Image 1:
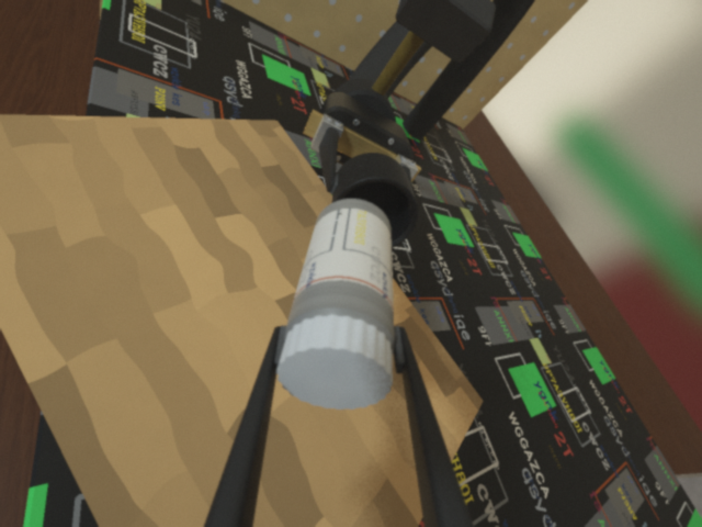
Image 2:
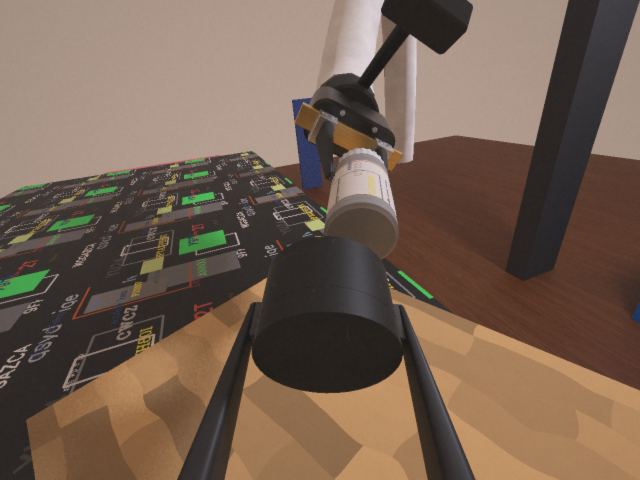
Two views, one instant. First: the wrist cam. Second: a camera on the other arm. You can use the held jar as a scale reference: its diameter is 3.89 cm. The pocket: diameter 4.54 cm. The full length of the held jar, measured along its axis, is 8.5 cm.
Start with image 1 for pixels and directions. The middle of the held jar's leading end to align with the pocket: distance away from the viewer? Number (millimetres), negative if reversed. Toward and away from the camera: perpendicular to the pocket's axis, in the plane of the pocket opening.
12.2
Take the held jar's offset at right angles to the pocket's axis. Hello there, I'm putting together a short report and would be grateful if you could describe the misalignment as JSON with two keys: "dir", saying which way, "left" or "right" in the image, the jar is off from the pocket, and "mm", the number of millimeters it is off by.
{"dir": "left", "mm": 12.7}
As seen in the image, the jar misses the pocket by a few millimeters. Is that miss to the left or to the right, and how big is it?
To the left, 12.7 mm
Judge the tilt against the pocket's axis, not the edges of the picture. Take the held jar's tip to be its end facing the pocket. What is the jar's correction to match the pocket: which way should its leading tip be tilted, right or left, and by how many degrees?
Left, 6 degrees
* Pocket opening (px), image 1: [374, 218]
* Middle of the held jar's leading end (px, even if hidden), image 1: [353, 230]
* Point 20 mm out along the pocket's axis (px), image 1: [377, 237]
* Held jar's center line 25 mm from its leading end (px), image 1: [349, 261]
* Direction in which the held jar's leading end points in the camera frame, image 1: [0.08, -0.65, 0.76]
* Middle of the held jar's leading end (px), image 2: [360, 237]
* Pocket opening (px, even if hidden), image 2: [326, 281]
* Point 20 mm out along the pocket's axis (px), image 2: [327, 252]
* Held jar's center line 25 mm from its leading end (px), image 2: [360, 213]
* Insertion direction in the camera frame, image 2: [-0.02, 0.63, -0.78]
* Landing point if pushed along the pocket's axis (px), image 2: [366, 277]
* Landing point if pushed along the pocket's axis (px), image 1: [351, 202]
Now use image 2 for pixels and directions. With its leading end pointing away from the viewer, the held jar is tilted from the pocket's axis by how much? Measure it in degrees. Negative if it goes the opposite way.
-4
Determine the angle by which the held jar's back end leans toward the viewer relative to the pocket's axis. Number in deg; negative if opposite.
-4
